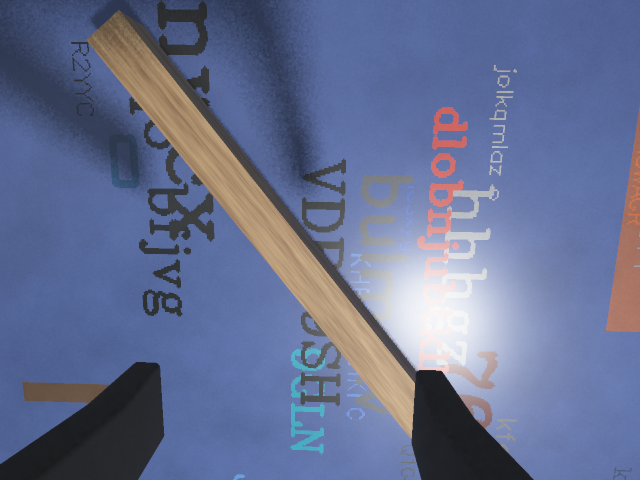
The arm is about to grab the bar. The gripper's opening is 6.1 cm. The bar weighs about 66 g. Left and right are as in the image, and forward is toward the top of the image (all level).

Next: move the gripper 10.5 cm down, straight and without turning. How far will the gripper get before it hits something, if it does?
All the way

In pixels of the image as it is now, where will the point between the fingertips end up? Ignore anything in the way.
(309, 280)

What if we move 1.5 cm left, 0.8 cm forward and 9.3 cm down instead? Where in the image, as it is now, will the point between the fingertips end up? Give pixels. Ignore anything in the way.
(273, 270)

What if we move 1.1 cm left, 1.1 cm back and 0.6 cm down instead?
(246, 429)

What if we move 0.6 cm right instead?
(309, 405)

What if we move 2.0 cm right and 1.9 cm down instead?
(364, 368)

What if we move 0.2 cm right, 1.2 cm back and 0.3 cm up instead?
(296, 457)

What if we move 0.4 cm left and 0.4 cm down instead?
(272, 396)
